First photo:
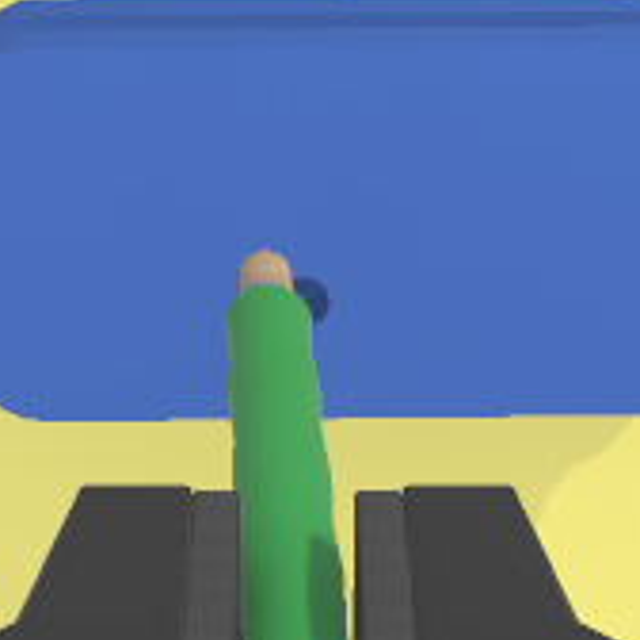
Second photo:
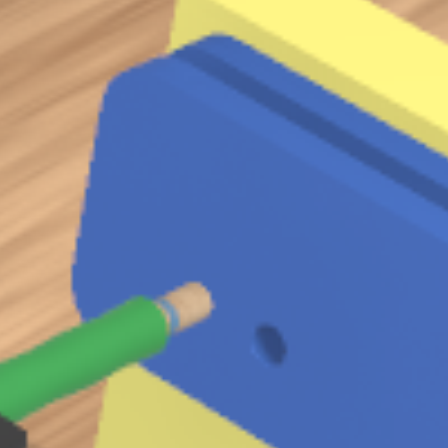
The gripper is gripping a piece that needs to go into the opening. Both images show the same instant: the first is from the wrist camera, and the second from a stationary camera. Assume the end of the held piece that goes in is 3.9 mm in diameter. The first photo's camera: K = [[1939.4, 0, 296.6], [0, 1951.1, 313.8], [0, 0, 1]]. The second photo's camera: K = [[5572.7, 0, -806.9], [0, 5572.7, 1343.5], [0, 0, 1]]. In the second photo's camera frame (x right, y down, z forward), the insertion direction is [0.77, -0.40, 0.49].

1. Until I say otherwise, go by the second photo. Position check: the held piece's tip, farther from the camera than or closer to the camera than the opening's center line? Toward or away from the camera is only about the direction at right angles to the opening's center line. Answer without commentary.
Closer
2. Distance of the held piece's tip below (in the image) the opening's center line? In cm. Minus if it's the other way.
-0.70
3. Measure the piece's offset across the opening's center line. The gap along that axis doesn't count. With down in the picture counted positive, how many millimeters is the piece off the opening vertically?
-7.0 mm
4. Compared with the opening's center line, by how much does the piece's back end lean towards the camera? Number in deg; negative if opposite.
1
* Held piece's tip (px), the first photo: (264, 274)
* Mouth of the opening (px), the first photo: (301, 303)
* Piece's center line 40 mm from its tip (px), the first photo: (291, 599)
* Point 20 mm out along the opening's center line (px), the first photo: (308, 435)
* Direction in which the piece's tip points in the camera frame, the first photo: [-0.05, -0.46, 0.89]
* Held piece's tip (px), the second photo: (197, 300)
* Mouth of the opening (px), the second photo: (268, 346)
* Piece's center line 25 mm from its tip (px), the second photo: (25, 383)
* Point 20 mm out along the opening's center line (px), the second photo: (130, 409)
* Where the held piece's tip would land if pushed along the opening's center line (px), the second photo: (258, 272)
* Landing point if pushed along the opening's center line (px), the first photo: (263, 222)
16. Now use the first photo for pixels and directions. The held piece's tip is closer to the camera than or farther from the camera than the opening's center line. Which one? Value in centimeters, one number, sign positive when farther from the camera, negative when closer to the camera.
-0.70
